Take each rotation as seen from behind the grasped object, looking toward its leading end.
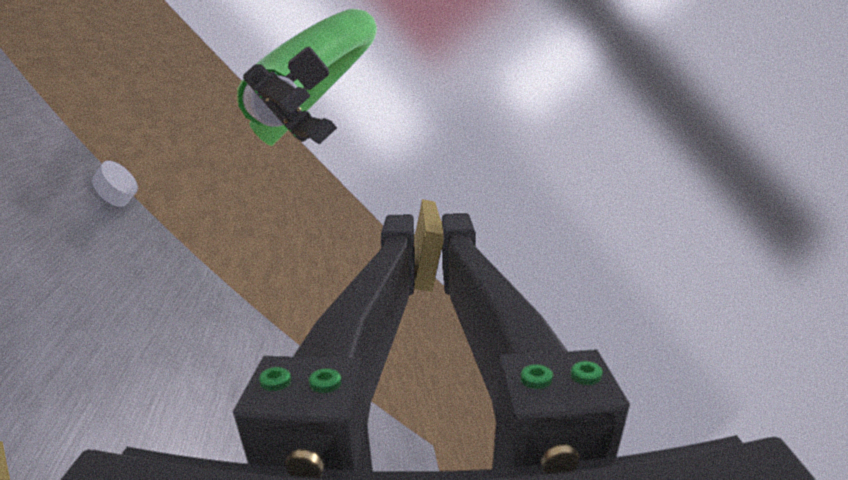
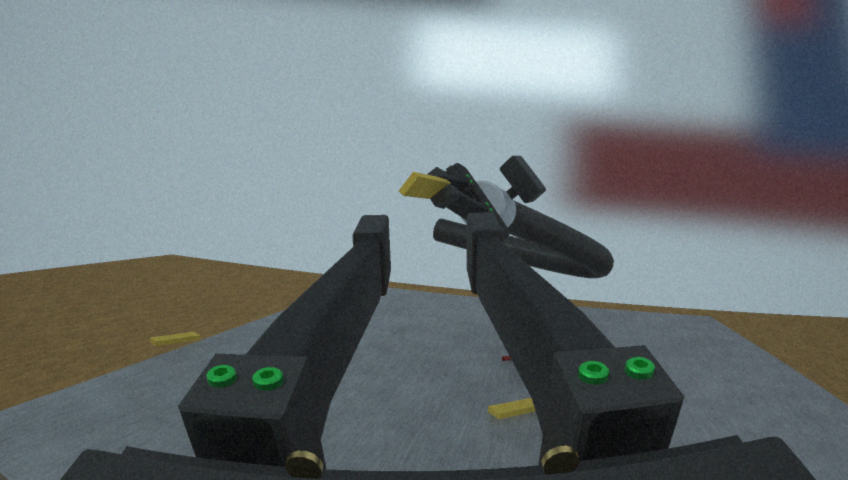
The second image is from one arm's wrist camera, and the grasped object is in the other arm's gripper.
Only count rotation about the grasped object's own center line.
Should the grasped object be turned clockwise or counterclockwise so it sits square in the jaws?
Counterclockwise

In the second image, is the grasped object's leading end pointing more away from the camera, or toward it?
Toward

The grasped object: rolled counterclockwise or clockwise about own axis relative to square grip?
Clockwise
